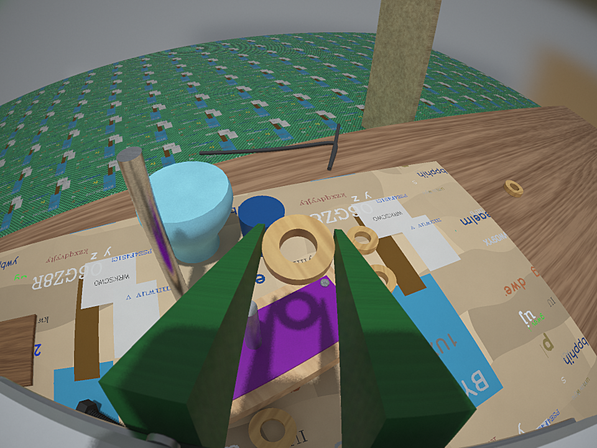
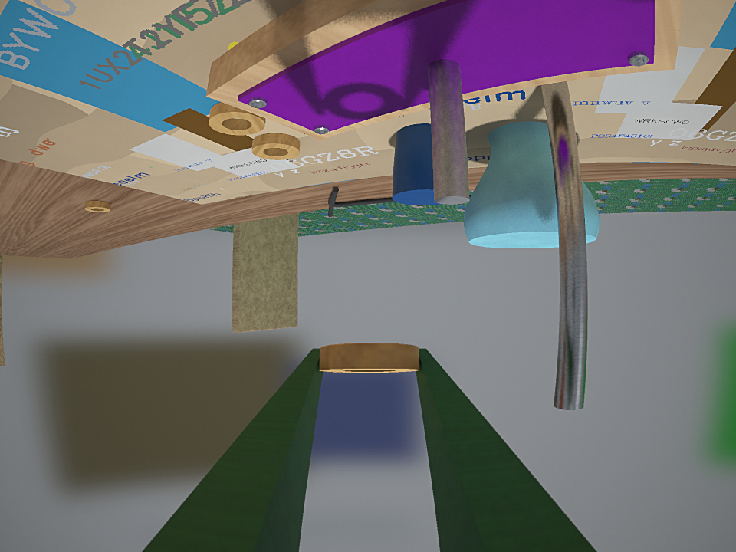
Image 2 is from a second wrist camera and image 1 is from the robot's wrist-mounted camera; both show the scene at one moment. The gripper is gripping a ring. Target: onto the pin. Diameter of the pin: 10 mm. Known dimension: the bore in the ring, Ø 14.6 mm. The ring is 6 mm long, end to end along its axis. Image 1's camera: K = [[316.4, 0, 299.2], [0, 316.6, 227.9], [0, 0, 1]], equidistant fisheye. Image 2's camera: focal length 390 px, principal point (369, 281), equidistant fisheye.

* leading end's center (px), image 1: (297, 252)
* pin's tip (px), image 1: (247, 308)
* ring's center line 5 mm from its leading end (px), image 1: (298, 246)
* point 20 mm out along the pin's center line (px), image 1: (243, 286)
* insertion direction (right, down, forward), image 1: [-0.05, 0.69, 0.72]
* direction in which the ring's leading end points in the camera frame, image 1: [-0.03, 0.50, 0.86]
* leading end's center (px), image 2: (369, 348)
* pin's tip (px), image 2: (451, 200)
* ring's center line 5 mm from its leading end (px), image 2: (369, 366)
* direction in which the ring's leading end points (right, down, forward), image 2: [0.00, -0.96, 0.27]
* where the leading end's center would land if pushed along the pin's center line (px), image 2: (369, 202)
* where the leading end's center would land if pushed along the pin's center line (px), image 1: (294, 304)

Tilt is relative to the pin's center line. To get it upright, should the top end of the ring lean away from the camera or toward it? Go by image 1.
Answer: away

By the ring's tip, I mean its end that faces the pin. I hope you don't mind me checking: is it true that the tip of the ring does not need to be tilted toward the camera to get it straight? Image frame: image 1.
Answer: No

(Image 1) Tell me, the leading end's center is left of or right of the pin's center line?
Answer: right

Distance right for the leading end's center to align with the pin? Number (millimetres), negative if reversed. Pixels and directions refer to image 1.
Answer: -23.3

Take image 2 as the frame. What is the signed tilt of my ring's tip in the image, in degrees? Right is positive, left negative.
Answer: -2°

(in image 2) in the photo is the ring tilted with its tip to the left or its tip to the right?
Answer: left
